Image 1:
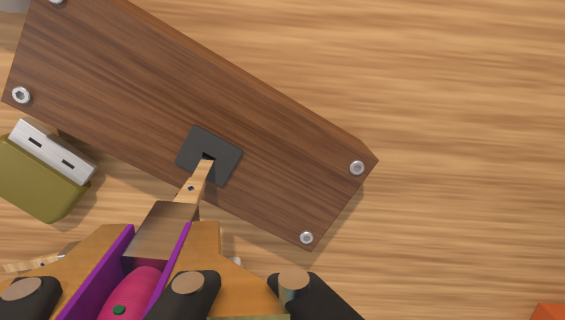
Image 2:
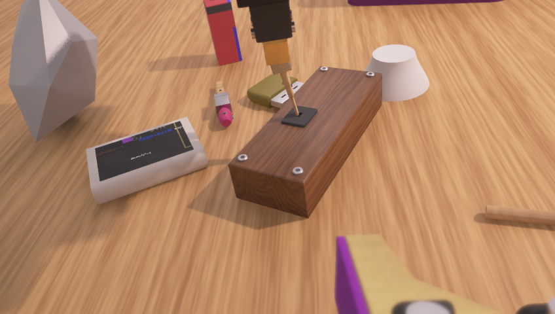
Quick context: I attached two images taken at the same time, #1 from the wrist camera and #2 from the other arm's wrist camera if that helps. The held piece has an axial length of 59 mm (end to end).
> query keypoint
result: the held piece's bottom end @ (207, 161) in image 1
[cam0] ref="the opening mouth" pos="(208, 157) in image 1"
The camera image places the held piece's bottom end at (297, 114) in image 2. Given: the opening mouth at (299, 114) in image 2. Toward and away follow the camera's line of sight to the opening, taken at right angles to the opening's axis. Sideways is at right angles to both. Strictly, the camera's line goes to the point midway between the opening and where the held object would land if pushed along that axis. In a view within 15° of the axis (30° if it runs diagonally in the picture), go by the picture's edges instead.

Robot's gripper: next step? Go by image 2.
Tilt the held piece's back end 9 degrees right and 5 degrees to the near side, pivoting on its tip. Turn it 27 degrees clockwise, as seen from its back end. Shift the held piece 1.1 mm right. Then push it straight in.
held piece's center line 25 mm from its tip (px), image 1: (181, 213)
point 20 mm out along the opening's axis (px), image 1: (194, 185)
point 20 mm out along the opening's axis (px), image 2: (295, 81)
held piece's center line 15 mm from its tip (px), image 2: (289, 89)
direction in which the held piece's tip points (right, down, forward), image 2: [0.30, 0.81, 0.50]
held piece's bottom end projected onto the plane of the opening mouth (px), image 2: (297, 114)
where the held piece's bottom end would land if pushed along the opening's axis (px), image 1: (207, 161)
